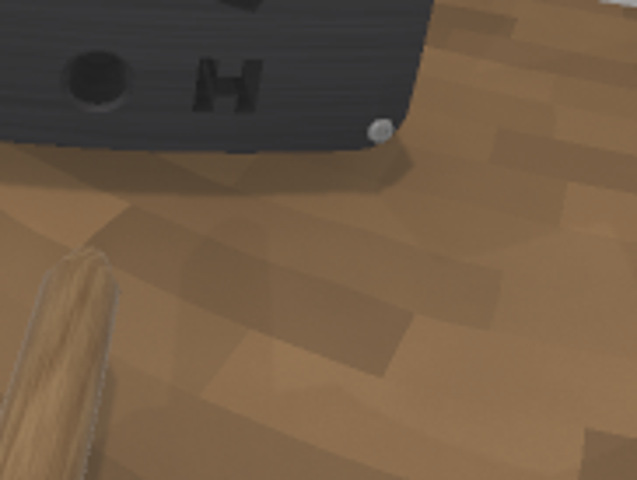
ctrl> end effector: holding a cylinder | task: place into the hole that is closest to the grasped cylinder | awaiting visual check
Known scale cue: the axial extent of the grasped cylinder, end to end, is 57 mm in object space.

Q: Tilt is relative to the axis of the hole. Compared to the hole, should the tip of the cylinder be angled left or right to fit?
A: Left.
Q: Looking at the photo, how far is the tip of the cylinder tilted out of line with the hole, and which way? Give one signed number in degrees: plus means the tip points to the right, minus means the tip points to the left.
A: 7°
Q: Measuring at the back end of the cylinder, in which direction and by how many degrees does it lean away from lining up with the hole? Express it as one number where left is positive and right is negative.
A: +7°
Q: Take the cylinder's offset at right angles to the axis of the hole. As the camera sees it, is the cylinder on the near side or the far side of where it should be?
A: the far side
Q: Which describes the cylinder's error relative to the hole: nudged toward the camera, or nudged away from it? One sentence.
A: It's nudged away from the camera.
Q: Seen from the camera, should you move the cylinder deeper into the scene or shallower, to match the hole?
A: Shallower
